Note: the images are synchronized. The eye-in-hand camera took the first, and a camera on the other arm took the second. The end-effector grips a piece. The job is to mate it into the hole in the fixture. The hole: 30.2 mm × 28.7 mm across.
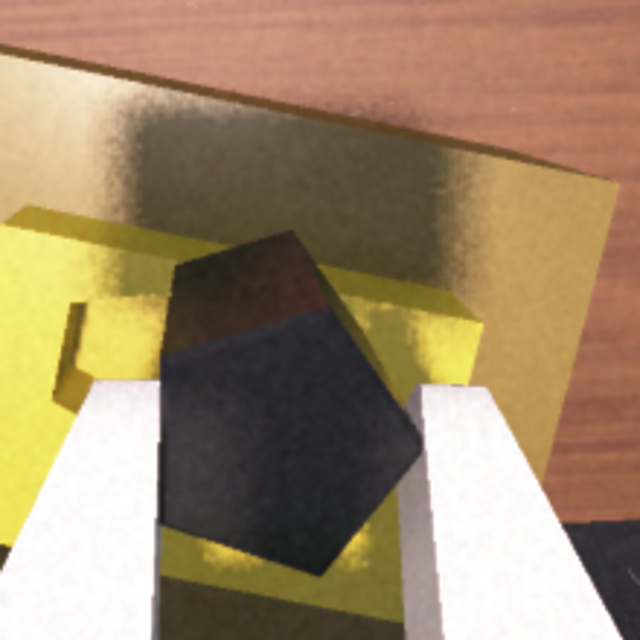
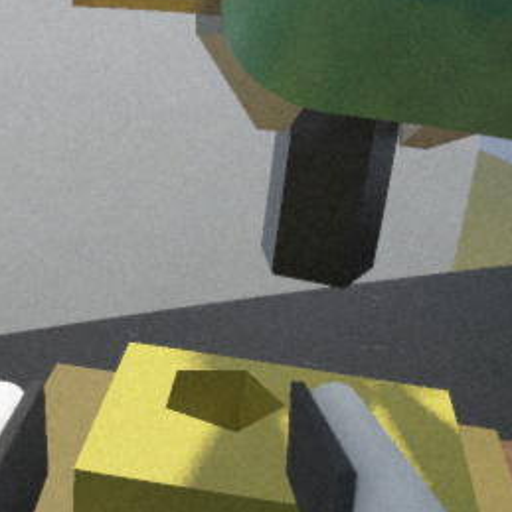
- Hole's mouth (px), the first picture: [129, 366]
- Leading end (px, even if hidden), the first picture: [257, 324]
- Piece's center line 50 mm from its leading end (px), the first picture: [279, 442]
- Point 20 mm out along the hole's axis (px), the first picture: [120, 401]
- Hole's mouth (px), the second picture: [222, 396]
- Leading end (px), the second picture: [314, 265]
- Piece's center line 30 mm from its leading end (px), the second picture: [332, 150]
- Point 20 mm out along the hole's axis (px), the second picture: [231, 324]
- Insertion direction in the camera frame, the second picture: [-0.07, 0.85, 0.52]
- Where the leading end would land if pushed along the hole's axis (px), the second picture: [295, 369]
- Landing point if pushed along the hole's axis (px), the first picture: [249, 282]
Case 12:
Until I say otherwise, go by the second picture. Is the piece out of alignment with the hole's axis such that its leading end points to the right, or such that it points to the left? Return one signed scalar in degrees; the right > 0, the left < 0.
0
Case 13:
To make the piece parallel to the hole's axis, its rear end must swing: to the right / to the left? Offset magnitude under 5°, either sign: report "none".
none
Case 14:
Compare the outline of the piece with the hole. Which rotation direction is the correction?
Clockwise
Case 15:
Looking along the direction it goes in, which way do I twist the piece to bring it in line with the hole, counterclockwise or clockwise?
Twist it 11° clockwise.
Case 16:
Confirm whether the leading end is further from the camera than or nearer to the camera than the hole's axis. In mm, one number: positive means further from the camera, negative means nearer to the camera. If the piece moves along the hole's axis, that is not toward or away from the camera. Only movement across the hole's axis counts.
20
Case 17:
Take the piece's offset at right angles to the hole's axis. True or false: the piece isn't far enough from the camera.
False
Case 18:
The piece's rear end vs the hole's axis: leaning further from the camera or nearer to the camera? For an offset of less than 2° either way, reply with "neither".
neither
